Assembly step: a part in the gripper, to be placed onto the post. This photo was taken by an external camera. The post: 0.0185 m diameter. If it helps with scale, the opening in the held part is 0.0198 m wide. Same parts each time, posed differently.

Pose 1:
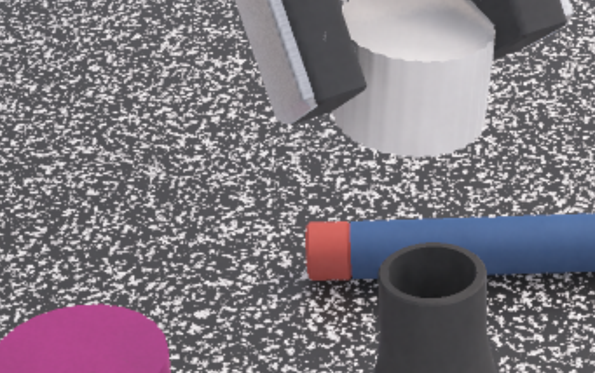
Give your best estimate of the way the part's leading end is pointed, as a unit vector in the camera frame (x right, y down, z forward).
[-0.08, 0.77, 0.64]
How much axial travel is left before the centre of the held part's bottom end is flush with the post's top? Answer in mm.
32 mm

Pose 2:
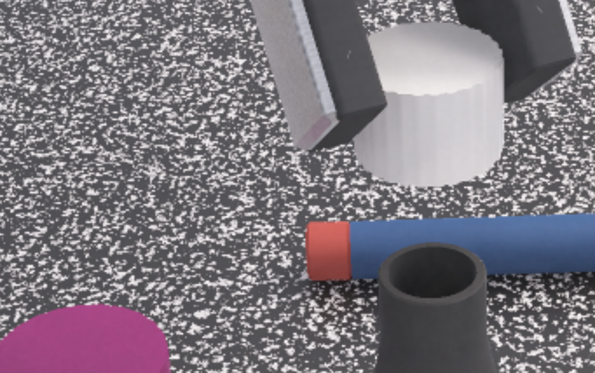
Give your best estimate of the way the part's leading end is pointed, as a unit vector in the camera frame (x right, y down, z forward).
[0.02, 0.77, 0.63]
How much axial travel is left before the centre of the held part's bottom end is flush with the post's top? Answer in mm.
24 mm

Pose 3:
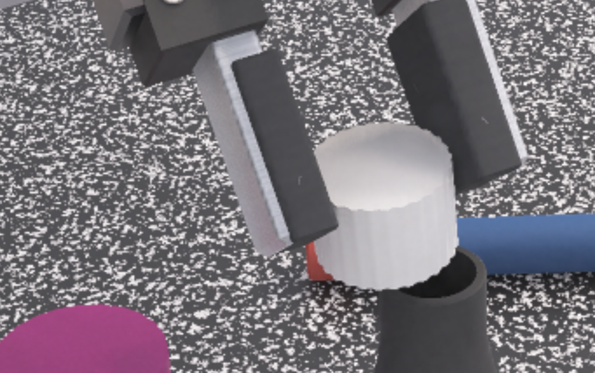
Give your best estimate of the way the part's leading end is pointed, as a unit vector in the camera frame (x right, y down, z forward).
[0.07, 0.72, 0.69]
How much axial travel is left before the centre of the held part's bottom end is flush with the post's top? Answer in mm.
7 mm

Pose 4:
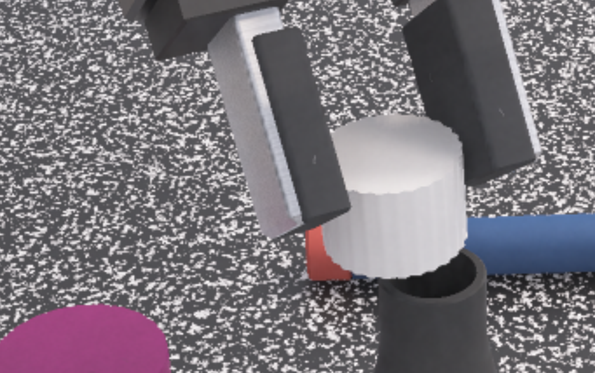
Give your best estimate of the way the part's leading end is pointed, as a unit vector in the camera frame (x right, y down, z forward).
[0.06, 0.76, 0.64]
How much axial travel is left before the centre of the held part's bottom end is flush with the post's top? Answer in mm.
9 mm

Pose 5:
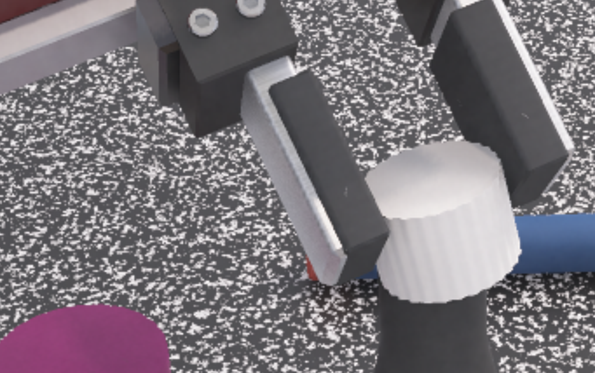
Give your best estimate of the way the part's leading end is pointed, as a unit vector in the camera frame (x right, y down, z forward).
[0.22, 0.78, 0.58]
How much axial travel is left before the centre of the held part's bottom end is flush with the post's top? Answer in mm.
4 mm

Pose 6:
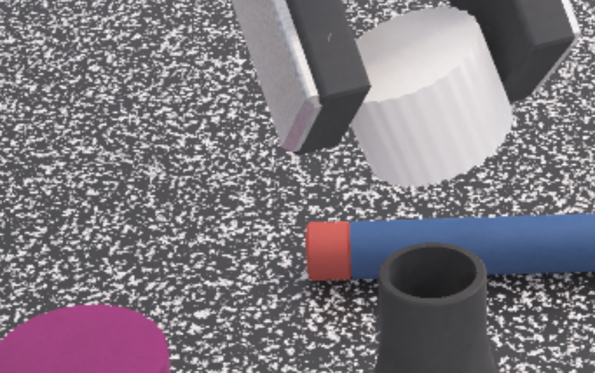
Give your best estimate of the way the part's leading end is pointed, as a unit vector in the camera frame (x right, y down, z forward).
[0.34, 0.70, 0.63]
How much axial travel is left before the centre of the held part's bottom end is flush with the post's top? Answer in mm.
29 mm

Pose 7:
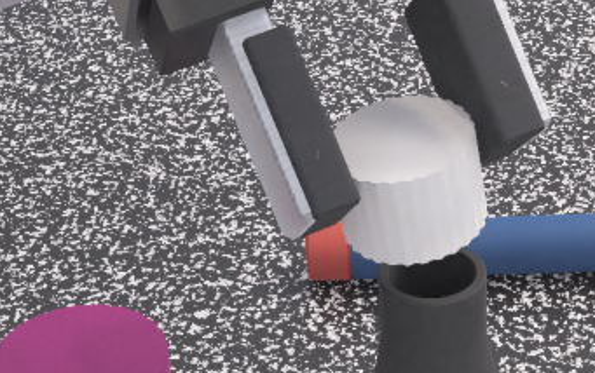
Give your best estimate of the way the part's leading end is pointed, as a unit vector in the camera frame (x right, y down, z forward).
[0.15, 0.72, 0.67]
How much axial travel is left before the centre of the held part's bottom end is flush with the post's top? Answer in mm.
12 mm

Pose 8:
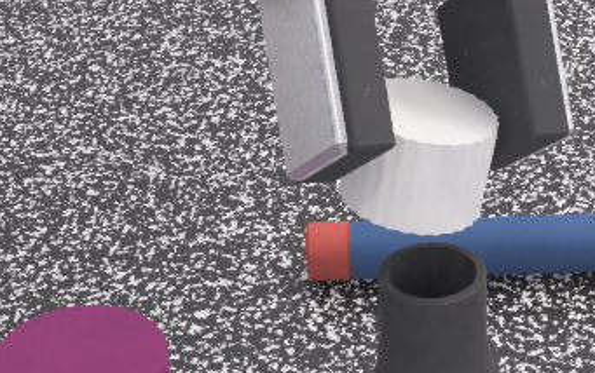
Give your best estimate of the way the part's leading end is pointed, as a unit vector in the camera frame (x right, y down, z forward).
[-0.17, 0.81, 0.55]
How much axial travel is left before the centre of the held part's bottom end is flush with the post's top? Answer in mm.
13 mm
